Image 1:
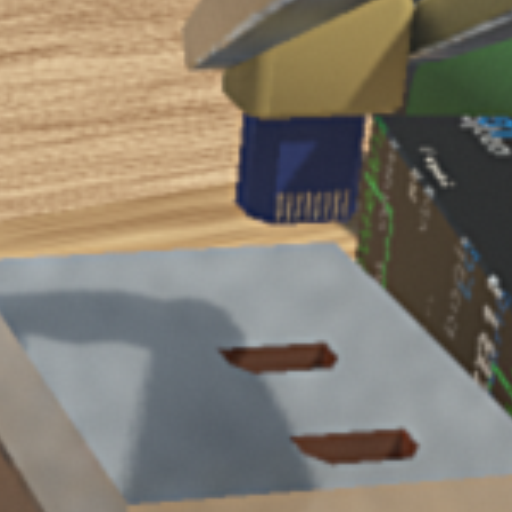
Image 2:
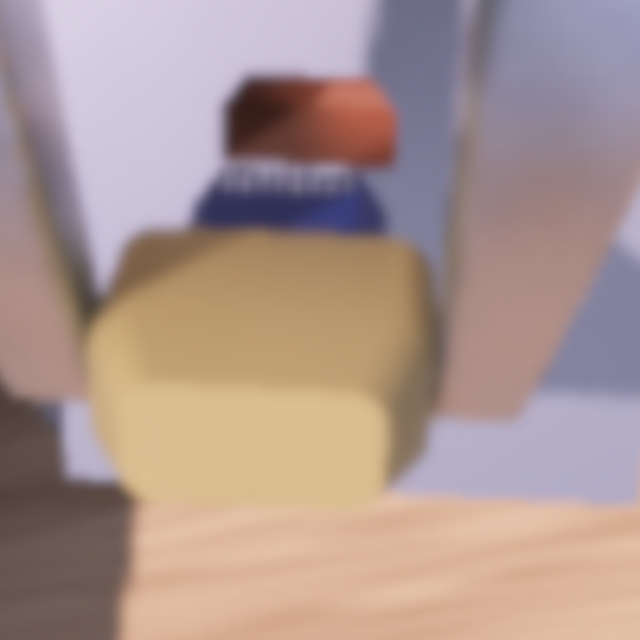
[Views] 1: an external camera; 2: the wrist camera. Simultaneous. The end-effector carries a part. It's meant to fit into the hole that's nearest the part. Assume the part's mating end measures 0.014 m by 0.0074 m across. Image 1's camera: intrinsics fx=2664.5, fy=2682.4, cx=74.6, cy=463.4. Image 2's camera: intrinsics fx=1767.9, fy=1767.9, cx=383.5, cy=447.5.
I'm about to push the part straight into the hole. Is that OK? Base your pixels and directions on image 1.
Yes. It's lined up and straight, so guide it straight in.
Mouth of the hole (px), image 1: [282, 358]
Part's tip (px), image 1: [299, 212]
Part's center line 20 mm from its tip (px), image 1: [316, 51]
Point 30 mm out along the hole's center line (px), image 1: [308, 125]
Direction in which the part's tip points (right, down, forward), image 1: [-0.06, 0.89, 0.44]
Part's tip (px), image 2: [290, 216]
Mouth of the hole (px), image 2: [308, 121]
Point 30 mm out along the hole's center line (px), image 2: [279, 285]
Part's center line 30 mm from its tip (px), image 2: [255, 428]
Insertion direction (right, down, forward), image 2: [0.03, -0.53, 0.85]
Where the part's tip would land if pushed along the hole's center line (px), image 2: [307, 119]
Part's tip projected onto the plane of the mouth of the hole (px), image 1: [283, 358]
